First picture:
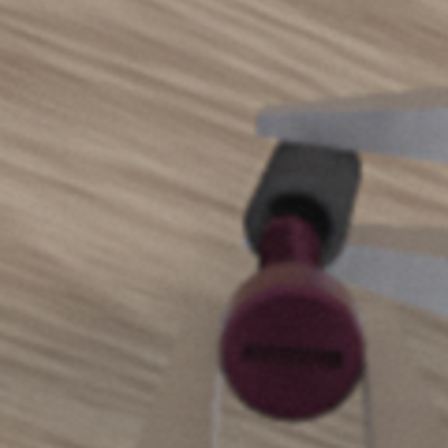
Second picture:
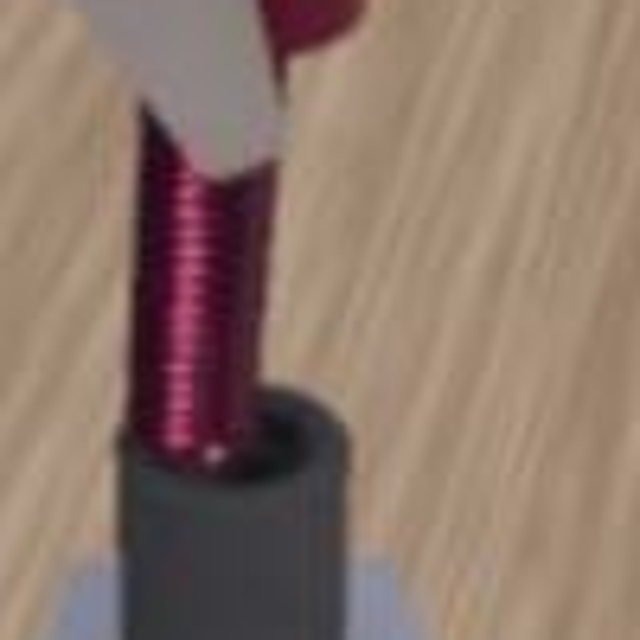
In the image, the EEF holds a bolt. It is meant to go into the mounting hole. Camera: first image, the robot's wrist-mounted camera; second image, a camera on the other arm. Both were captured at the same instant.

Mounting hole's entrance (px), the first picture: (295, 227)
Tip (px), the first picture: (288, 246)
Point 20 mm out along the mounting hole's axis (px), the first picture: (272, 289)
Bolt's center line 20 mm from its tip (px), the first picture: (290, 303)
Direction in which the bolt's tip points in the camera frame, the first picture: [0.03, -0.16, 0.99]
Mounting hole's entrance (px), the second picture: (232, 435)
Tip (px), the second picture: (189, 421)
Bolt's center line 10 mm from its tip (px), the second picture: (199, 281)
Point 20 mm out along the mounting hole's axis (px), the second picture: (230, 118)
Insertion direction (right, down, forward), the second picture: [0.01, 0.90, 0.43]
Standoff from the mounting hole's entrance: 1 mm
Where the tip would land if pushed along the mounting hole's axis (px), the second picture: (189, 431)
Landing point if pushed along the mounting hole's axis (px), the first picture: (288, 244)
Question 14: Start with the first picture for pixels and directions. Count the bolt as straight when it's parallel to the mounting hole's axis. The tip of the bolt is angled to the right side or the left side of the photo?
It is angled to the left side.
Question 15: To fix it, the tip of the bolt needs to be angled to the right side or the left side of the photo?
It needs to be angled to the right side.
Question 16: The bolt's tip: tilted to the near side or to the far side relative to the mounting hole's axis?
Far side
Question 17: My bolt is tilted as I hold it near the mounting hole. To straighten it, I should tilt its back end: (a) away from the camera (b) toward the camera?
a
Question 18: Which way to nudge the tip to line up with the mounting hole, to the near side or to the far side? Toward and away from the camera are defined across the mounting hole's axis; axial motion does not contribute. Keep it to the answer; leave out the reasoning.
Near side
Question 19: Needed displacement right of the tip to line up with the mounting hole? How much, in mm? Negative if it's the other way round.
0
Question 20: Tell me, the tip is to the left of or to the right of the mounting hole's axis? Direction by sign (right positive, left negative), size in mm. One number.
0
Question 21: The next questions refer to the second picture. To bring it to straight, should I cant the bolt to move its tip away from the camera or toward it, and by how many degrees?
Tip toward the camera, 8°
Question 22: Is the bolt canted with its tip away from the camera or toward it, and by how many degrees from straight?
Tip away from the camera, 8°
